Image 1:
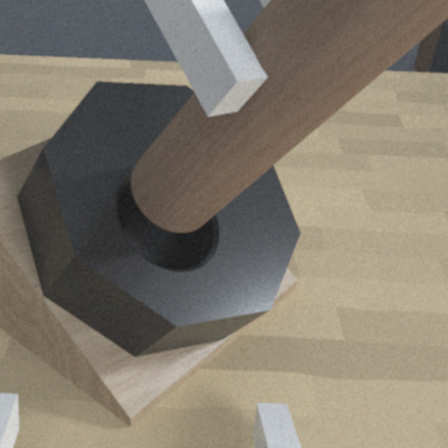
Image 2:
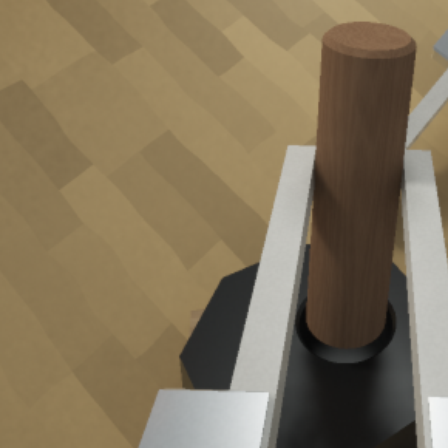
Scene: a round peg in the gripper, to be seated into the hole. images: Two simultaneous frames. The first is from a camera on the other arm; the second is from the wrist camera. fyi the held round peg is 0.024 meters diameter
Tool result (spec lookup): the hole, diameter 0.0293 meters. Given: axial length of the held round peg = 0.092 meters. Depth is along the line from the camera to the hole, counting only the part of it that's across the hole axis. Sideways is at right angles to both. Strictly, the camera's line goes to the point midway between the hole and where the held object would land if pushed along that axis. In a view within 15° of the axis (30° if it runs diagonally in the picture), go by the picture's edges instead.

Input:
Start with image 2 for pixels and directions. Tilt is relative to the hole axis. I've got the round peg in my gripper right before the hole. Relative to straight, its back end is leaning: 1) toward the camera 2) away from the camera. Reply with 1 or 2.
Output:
2
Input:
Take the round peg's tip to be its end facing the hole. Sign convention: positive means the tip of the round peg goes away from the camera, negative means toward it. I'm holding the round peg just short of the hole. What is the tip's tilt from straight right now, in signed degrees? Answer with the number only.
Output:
-3
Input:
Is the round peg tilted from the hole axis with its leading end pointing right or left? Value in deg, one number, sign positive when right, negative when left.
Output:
-2
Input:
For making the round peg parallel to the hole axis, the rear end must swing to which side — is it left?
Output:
Yes
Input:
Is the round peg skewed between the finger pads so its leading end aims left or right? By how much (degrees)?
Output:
2° left
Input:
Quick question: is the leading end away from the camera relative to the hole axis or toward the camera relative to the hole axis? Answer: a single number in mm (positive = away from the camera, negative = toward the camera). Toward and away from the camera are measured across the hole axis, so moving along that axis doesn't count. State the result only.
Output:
-5
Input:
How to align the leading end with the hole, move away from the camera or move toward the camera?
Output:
Away
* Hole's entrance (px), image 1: [169, 218]
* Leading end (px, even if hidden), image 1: [169, 193]
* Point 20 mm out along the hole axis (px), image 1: [205, 180]
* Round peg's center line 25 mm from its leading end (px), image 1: [217, 145]
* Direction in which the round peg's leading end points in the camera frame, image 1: [-0.43, 0.35, 0.83]
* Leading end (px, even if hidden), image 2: [345, 320]
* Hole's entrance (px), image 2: [346, 319]
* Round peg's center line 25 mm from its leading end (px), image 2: [351, 252]
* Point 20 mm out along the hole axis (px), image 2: [348, 270]
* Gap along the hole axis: 5 mm
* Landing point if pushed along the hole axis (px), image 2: [345, 332]
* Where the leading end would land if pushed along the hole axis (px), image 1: [161, 203]
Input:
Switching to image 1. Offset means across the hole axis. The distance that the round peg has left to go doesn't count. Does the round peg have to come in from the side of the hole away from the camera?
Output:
Yes
